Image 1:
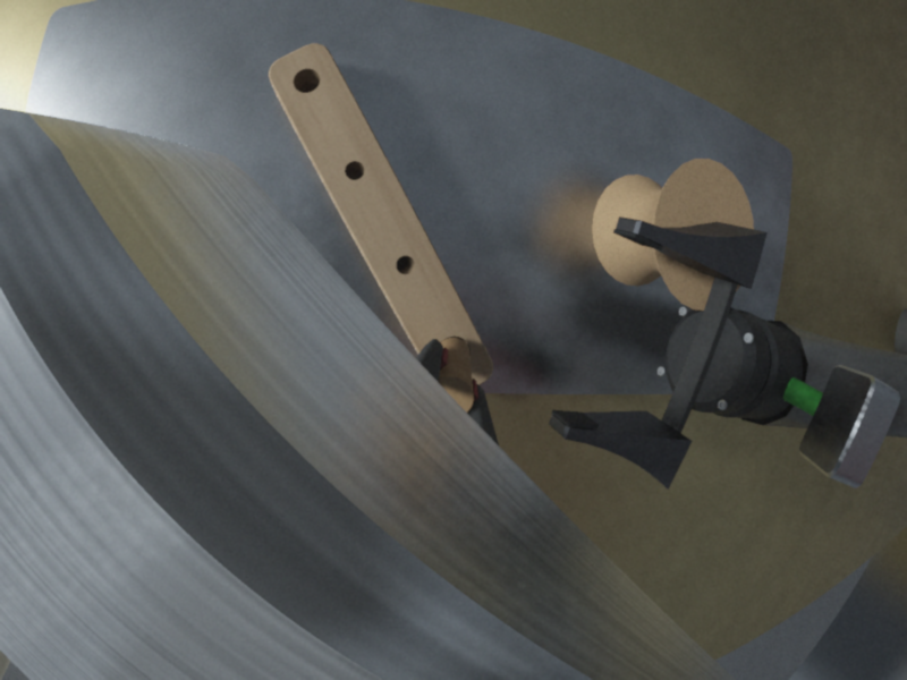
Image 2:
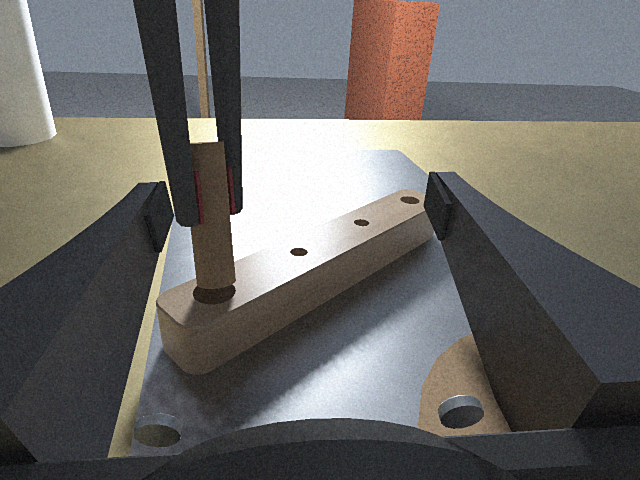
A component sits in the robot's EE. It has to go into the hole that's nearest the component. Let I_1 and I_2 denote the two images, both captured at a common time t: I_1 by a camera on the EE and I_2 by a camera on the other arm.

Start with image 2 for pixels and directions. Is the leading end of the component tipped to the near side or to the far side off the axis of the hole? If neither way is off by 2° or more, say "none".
Near side
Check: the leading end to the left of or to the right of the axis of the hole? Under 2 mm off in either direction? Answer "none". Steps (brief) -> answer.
Leading end at (216, 282), hole at (214, 291)
Gap along the axis ≈ 3.8 mm
Pushed straight in, it lands at (217, 289)
Its miss has a component of 2.8 px right
Scale that way ≈ 2.5 px/mm
Offset = 2.8 / 2.5 = 1.1 mm
So: none
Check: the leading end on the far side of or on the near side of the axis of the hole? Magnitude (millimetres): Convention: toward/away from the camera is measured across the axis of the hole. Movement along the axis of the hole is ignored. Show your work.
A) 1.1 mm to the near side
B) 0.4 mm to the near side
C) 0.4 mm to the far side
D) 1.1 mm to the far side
Image 2: leading end at (216, 282), hole at (214, 291)
Image 1: leading end at (453, 353), hole at (453, 353)
Let g be the gap along the axis, d the offset away from image 2's camera, and s the offset to the right in image 2
s ≈ 1.1 mm
In image 2 it looks 3.7 mm out along the axis: 0.81 g + 0.58 d = 3.7
In image 1 it looks -0.1 mm out along the axis: 0.36 g - 0.67 d - 0.65 s = -0.1
Solving: g = 3.8 mm, d = 1.1 mm
So: D
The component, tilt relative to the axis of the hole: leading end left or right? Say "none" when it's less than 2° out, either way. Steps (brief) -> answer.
Leading end at (216, 282)
50 mm back along its center line: (204, 157)
If it were straight, that would be at (207, 165)
The difference has a component of 3.3 px left
At about 2.81 px/mm, that's 3.3 / 2.81 = 1.2 mm
Its rear end leans asin(1.2 / 50) = 1° that way, so its leading end points right
So: none
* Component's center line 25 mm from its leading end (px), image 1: (452, 370)
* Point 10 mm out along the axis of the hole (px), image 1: (458, 359)
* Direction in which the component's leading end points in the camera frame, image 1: [0.01, -0.25, 0.97]
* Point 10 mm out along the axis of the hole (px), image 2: (212, 271)
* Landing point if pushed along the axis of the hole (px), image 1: (451, 351)
